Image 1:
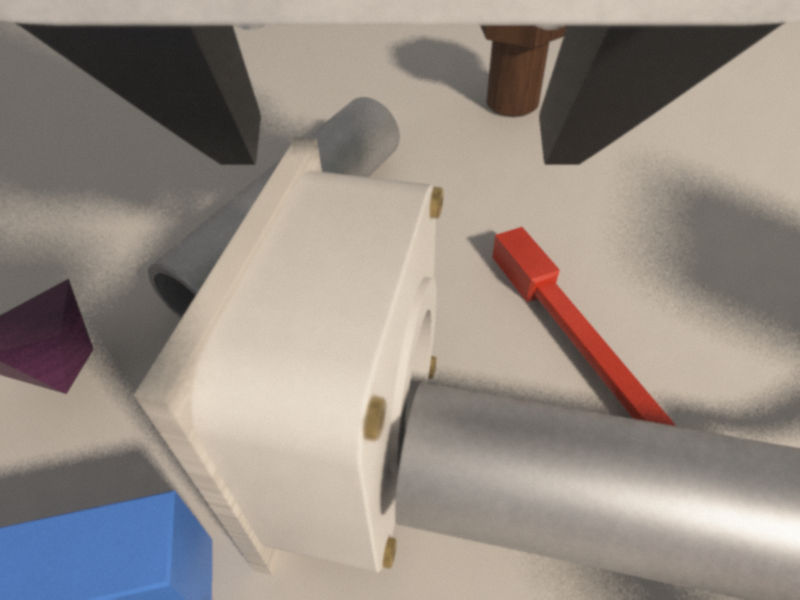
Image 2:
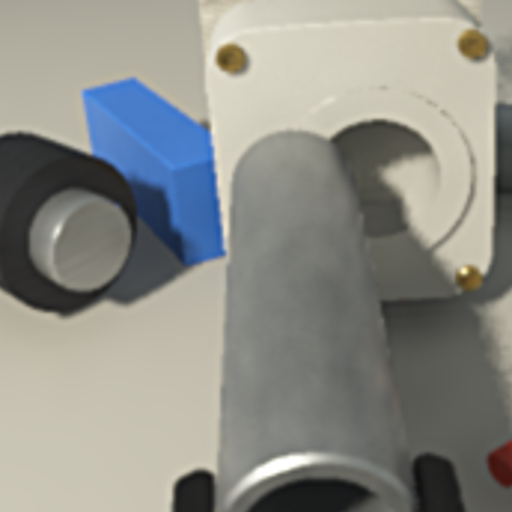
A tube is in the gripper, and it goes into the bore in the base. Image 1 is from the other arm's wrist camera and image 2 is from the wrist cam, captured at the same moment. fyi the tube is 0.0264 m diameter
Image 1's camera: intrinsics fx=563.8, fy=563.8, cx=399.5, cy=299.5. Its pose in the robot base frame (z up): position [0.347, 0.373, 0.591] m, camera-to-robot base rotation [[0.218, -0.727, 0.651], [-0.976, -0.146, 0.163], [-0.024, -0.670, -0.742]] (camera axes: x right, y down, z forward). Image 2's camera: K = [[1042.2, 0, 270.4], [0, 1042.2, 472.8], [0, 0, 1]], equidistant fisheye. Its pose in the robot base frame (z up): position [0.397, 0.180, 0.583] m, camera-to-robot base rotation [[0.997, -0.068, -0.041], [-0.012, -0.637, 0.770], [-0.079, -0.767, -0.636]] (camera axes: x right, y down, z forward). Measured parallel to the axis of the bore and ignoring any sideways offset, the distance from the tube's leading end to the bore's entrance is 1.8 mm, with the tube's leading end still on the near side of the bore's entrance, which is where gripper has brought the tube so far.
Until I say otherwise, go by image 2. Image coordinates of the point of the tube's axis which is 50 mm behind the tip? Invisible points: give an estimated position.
(302, 304)
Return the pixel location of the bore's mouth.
(376, 180)
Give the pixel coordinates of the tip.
(293, 187)
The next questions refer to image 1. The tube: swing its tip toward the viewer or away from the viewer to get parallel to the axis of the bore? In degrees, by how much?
0 degrees
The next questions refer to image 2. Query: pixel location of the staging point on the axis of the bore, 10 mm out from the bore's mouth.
(381, 199)
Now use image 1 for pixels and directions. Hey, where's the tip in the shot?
(410, 451)
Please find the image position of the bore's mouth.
(419, 374)
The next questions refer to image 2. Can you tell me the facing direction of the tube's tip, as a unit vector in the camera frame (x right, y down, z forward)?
[-0.01, -0.64, 0.77]
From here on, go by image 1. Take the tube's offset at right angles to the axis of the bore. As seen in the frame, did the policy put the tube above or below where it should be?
Below
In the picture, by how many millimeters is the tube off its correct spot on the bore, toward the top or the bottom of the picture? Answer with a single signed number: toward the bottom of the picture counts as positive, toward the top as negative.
+15.2 mm
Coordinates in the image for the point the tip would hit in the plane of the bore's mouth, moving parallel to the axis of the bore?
(400, 449)
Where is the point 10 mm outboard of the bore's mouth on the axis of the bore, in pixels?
(466, 382)
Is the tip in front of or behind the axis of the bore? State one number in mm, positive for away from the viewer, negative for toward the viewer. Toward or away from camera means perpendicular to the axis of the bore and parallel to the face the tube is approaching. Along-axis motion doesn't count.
-9.4
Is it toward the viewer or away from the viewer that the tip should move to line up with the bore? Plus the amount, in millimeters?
Away, 9.4 mm
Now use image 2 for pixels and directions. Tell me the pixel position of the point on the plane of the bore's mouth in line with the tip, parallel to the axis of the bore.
(293, 183)
